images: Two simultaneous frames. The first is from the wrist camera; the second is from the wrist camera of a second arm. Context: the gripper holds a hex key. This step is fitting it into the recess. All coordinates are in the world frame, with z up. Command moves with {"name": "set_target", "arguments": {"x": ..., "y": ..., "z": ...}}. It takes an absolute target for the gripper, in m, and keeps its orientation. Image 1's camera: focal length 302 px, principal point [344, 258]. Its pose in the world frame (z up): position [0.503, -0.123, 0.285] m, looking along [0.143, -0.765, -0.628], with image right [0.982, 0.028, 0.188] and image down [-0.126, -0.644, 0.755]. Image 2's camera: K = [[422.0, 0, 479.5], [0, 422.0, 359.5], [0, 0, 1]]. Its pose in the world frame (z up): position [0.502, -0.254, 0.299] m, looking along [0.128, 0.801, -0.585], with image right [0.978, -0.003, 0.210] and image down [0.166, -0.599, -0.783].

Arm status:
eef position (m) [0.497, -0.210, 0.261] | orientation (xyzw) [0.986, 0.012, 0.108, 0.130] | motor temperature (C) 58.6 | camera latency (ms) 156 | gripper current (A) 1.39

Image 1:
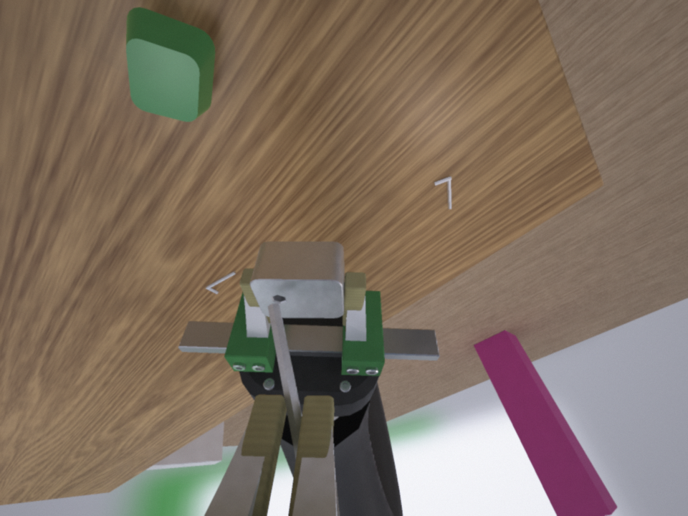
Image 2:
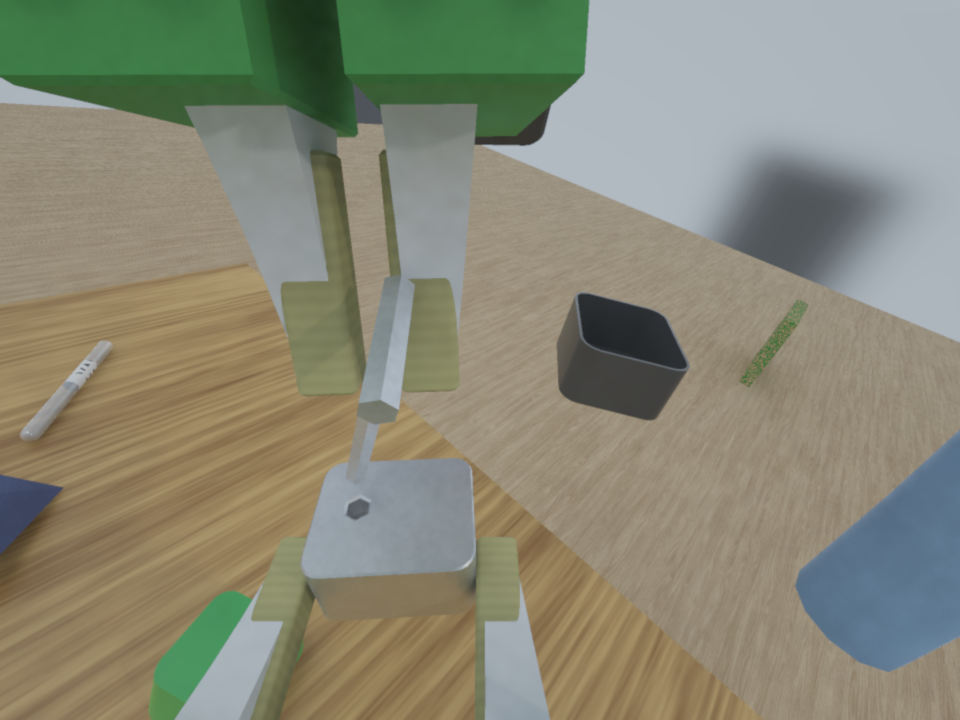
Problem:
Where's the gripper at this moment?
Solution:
[0.497, -0.210, 0.261]
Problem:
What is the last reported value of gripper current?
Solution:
1.39 A
